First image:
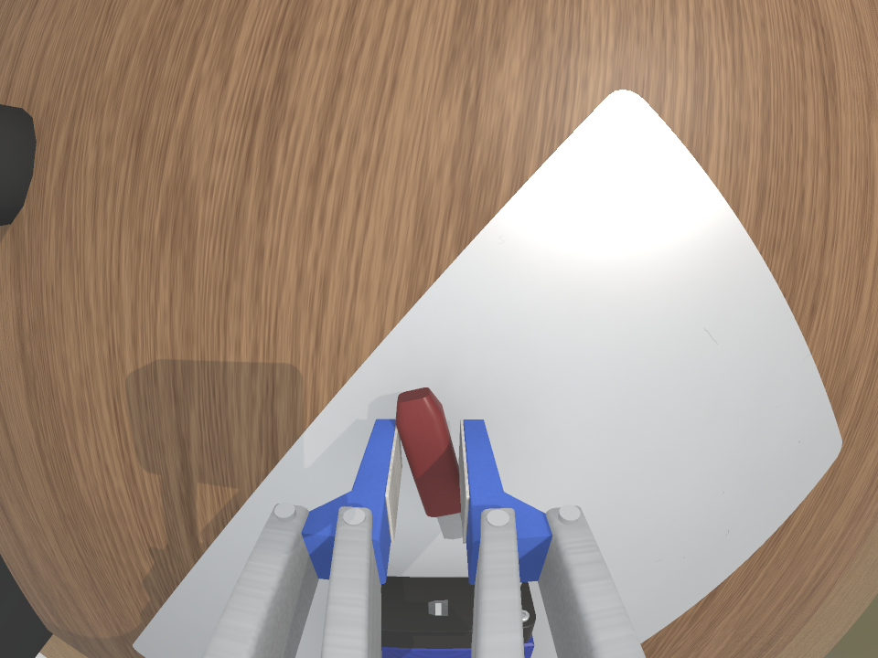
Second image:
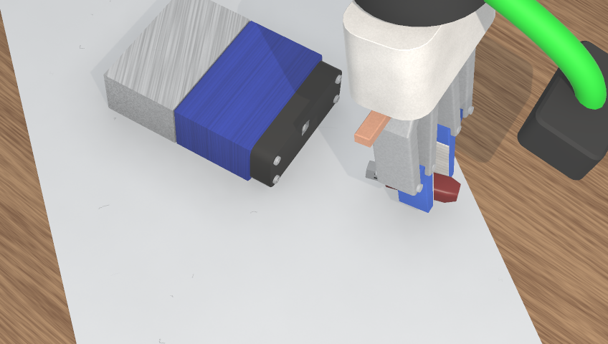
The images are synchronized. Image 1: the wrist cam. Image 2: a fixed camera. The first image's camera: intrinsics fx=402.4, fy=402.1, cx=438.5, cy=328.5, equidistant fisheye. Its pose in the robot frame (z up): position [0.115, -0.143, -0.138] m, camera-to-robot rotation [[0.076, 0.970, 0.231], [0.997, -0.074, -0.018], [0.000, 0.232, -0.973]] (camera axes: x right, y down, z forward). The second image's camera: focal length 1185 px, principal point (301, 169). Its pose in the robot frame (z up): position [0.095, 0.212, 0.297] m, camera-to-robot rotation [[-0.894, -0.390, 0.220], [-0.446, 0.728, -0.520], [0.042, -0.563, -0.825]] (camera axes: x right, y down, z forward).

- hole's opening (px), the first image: (438, 607)
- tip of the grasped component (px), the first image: (455, 531)
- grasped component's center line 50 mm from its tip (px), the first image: (414, 399)
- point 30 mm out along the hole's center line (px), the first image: (438, 558)
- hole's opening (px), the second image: (305, 127)
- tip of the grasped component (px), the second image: (367, 168)
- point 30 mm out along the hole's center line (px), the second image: (351, 150)
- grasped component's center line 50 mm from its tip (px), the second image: (455, 191)
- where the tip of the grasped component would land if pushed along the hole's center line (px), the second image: (300, 134)
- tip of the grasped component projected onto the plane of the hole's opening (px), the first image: (452, 607)
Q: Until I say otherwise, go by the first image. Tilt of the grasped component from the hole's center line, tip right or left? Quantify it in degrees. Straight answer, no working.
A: right, 13.7°
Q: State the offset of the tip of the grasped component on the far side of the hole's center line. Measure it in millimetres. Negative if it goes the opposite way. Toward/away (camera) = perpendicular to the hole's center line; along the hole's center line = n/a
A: 0.3
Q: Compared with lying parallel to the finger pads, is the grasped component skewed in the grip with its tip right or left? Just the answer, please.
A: right
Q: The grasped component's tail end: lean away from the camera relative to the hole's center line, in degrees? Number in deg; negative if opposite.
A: -1.2
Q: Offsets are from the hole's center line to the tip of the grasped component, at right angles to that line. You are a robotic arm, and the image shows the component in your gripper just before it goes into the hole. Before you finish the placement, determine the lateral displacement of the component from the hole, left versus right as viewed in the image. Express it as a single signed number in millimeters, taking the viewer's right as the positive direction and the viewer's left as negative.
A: +5.5 mm
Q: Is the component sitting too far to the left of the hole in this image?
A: No
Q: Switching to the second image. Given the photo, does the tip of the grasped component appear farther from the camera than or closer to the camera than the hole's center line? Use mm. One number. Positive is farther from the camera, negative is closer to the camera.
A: -2.9
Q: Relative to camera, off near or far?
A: Near
